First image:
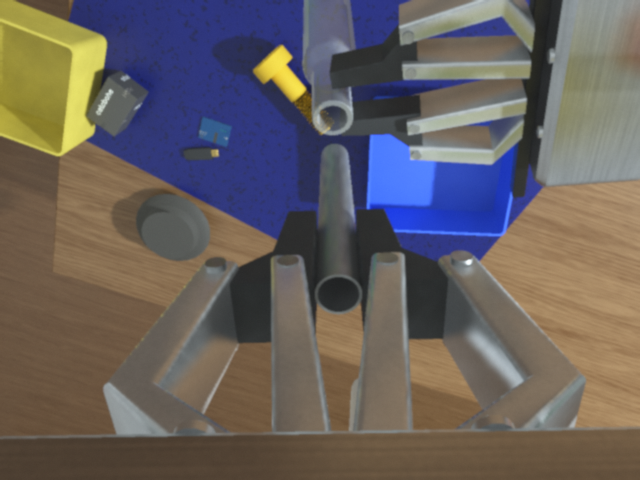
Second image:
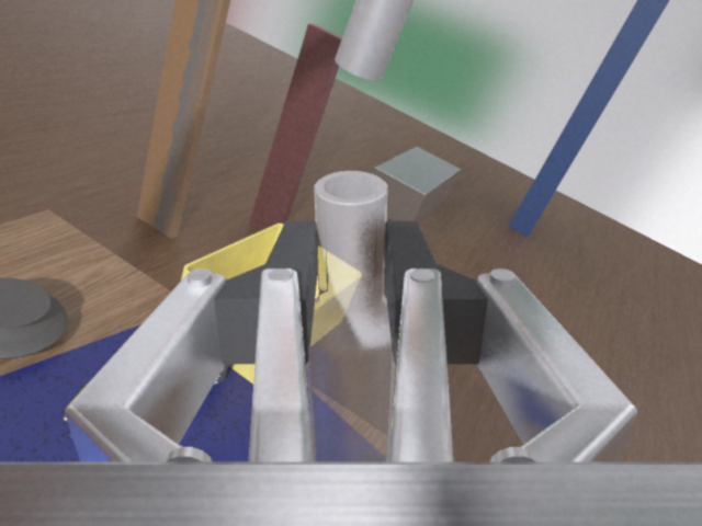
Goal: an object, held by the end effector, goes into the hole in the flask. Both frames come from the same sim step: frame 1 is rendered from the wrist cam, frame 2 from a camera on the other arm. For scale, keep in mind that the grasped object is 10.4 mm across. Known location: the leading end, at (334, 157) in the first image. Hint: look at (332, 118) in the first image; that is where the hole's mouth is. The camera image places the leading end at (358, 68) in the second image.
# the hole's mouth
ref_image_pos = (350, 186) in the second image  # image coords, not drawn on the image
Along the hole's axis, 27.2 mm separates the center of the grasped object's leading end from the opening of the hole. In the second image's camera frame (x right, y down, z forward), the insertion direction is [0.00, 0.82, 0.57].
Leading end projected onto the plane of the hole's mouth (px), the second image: (357, 186)
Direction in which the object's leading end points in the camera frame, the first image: [0.02, -0.46, 0.89]
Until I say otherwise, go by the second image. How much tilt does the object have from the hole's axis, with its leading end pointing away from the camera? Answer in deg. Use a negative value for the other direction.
2
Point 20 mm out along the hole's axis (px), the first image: (334, 148)
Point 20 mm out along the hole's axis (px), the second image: (350, 101)
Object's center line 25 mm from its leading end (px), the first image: (335, 180)
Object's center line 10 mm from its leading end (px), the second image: (377, 20)
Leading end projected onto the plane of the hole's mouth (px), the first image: (332, 115)
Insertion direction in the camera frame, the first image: [-0.01, -0.74, 0.67]
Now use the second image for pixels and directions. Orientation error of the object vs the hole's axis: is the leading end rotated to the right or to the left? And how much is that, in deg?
Left, 21°
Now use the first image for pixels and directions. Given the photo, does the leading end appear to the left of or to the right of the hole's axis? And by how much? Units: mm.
Right, 0.1 mm
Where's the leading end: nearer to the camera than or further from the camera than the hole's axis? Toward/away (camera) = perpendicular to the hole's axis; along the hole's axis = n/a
Nearer
